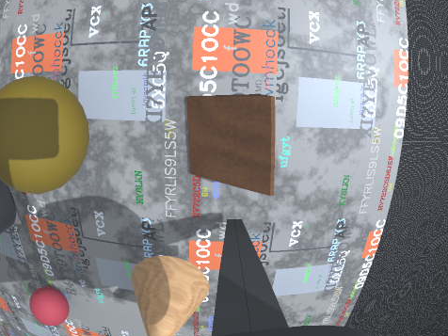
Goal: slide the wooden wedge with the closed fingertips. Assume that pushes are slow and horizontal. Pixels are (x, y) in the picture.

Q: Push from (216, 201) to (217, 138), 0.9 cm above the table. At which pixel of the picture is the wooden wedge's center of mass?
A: (236, 138)

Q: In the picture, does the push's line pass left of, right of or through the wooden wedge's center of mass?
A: Left of it

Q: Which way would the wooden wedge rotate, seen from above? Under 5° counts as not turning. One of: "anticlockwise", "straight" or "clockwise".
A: clockwise
